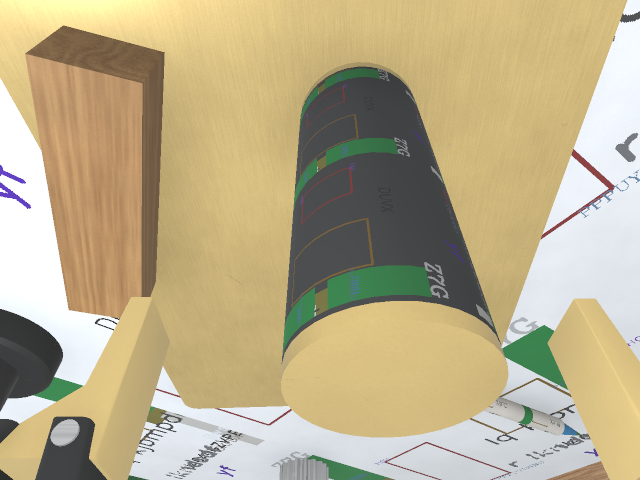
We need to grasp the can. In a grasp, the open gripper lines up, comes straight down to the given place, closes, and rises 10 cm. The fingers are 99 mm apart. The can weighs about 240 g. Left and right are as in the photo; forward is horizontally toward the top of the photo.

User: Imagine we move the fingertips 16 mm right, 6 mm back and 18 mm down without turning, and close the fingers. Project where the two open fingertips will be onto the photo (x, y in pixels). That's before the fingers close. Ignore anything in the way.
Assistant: (238, 283) and (580, 284)

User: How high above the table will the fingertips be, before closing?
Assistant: 102 mm

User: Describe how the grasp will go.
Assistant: It's held firmly, and lifts cleanly.
